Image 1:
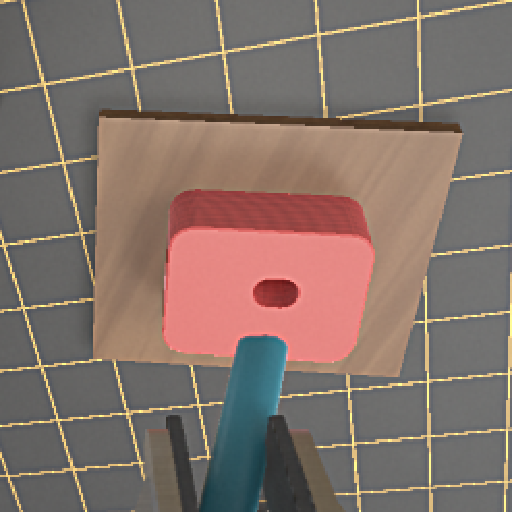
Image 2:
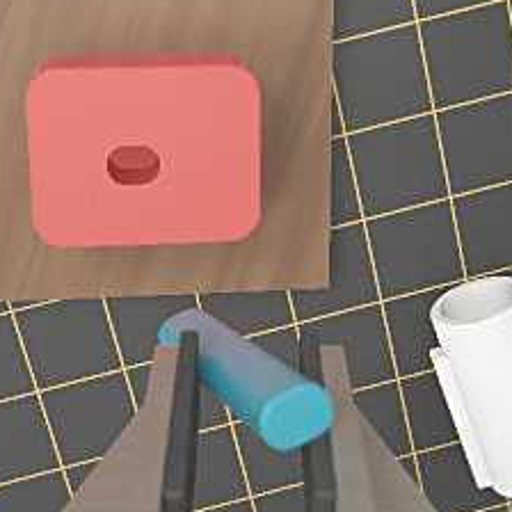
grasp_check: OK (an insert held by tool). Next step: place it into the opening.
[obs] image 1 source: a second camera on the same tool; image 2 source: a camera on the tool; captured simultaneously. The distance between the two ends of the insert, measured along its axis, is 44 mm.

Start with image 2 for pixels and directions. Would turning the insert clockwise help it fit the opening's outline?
Yes.
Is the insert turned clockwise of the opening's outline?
No.
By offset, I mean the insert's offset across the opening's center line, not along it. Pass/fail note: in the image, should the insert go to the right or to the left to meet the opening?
To the left
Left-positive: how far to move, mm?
5.4 mm
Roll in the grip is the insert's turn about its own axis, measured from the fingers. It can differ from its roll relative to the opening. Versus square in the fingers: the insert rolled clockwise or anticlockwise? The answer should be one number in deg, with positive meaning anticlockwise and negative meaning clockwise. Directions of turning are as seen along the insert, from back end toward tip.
22
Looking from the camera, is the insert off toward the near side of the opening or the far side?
Far side
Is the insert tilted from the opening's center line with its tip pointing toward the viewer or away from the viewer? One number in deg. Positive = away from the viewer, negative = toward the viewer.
11
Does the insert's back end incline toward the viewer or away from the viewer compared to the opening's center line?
Toward
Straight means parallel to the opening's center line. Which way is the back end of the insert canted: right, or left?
It's canted right.
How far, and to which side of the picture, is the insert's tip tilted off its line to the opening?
12° to the left
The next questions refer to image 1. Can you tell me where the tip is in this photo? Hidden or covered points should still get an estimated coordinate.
(262, 345)
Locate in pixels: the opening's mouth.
(276, 293)
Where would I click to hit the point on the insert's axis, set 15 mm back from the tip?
(245, 426)
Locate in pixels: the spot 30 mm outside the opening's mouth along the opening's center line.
(290, 405)
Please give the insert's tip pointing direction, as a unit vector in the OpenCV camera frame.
[0.29, -0.71, 0.64]
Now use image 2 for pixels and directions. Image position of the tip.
(185, 331)
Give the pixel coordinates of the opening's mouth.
(133, 165)
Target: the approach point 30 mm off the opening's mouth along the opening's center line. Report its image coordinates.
(134, 222)
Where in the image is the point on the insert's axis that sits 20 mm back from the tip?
(228, 364)
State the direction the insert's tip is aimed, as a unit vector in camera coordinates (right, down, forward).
[-0.29, -0.08, 0.95]
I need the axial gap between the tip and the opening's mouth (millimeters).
33.2 mm
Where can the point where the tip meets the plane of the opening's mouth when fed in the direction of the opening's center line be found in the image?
(175, 251)
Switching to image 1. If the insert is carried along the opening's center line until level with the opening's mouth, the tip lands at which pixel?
(250, 224)
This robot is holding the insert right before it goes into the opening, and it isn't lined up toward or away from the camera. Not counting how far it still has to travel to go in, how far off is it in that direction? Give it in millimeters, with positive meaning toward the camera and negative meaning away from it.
+15.2 mm
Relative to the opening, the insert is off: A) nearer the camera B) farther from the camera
A
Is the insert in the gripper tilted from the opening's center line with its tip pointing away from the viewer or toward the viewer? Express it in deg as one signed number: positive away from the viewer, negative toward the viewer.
-9
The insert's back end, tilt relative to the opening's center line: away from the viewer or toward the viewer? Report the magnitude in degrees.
Away, 9°
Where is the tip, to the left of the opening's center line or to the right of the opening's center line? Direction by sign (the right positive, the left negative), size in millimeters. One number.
-3.0
